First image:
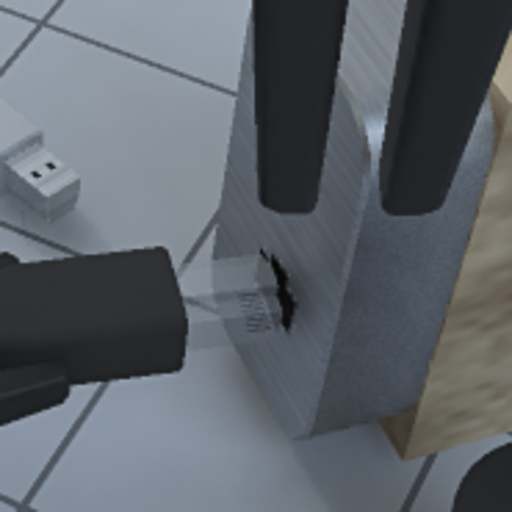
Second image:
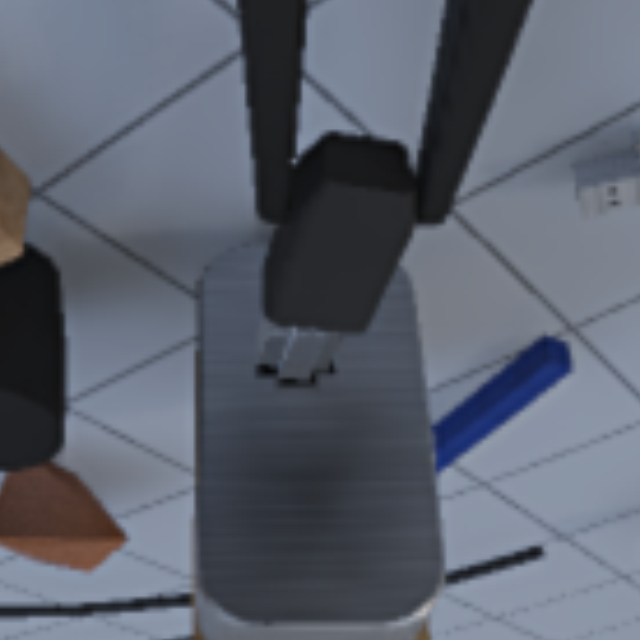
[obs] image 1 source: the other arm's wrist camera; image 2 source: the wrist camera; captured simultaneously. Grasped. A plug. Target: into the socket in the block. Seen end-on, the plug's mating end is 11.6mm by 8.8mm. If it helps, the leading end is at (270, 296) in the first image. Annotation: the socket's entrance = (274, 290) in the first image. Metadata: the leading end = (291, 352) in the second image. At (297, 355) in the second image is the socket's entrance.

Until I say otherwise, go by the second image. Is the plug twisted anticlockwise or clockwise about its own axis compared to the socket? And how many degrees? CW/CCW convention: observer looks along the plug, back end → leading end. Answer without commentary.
clockwise, 1 degree
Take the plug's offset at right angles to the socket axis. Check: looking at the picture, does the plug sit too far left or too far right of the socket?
Too far left
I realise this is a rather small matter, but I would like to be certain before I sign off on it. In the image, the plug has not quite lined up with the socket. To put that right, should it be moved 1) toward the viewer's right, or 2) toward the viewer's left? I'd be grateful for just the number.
1
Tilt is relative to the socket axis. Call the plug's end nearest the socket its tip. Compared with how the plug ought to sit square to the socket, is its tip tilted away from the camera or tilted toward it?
Toward it
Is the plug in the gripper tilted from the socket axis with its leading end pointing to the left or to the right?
left
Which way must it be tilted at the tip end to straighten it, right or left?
right
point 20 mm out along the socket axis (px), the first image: (153, 321)
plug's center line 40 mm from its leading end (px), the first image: (11, 328)
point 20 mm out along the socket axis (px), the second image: (306, 282)
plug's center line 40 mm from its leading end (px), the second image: (358, 187)
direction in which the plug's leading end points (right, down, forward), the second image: [-0.13, 0.61, 0.78]
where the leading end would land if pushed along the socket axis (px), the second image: (291, 356)
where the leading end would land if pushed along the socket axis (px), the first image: (277, 294)
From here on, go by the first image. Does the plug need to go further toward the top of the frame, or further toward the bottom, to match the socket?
Further toward the top
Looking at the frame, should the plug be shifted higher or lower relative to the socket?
Higher
